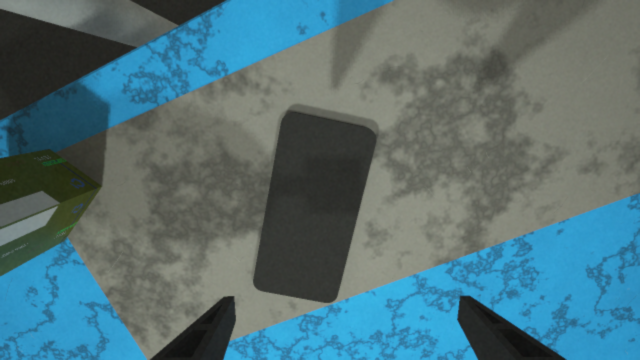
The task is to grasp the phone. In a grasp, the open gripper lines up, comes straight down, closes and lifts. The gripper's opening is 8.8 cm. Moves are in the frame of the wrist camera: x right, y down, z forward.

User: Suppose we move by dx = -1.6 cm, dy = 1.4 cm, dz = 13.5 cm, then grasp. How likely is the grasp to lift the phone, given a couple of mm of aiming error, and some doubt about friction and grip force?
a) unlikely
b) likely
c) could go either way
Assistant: a

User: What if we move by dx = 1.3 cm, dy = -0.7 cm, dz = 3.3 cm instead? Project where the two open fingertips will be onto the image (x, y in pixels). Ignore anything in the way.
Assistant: (279, 268) and (457, 267)

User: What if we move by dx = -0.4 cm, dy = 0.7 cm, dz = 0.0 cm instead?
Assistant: (225, 326) and (448, 325)
